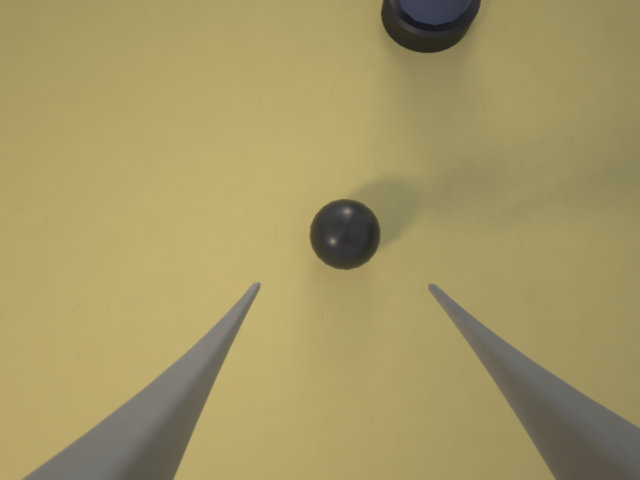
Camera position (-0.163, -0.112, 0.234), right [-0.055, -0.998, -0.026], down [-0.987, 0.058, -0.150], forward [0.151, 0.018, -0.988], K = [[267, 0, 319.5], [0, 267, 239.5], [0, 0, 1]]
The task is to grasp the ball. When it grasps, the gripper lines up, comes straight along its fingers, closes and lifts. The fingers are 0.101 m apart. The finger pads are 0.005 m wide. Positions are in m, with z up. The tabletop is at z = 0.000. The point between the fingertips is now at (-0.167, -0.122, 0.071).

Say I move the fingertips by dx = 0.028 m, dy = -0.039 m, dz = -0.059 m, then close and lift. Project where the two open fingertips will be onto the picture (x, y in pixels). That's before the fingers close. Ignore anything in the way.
(323, 247) and (445, 248)

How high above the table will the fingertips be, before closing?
0.012 m

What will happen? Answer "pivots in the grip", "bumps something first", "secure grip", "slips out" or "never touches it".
bumps something first

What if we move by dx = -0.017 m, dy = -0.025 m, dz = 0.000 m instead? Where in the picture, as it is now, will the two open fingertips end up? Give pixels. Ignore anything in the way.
(303, 311) and (475, 314)

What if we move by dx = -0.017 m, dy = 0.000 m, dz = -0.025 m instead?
(269, 309) and (417, 310)

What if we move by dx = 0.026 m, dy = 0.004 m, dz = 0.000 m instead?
(253, 243) and (417, 244)

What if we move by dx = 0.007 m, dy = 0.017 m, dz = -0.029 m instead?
(247, 276) and (388, 277)
